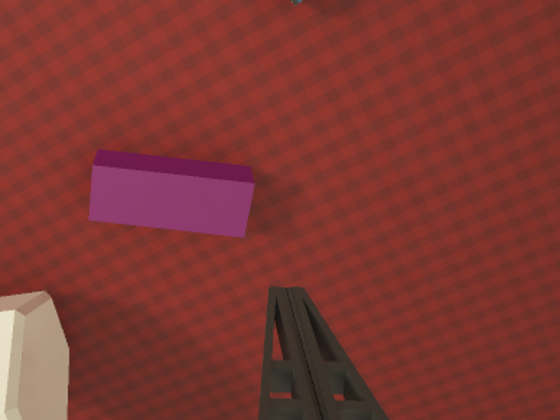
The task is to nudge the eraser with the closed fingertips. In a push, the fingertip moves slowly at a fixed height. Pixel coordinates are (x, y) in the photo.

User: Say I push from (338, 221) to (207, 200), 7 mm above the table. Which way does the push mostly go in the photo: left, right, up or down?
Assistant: left

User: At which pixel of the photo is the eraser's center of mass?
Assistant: (170, 192)

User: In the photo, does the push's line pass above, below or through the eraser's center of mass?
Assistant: Through it

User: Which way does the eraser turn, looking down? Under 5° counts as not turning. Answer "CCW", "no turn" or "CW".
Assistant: no turn
